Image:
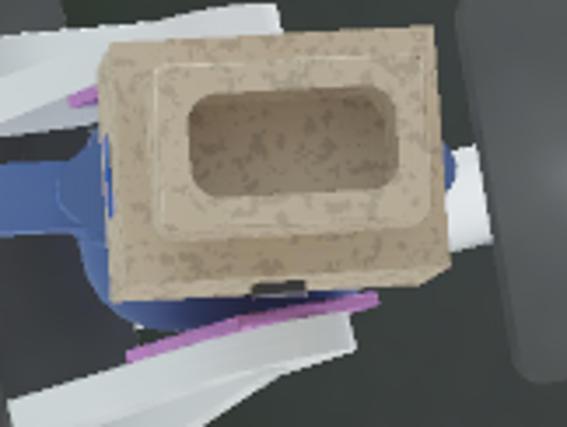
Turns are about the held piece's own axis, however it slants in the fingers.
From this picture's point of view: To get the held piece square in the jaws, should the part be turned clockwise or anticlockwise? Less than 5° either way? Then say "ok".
anticlockwise
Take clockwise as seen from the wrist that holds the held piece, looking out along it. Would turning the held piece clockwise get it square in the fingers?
yes
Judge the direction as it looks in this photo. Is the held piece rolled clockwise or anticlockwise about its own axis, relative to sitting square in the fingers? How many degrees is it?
clockwise, 9.2°
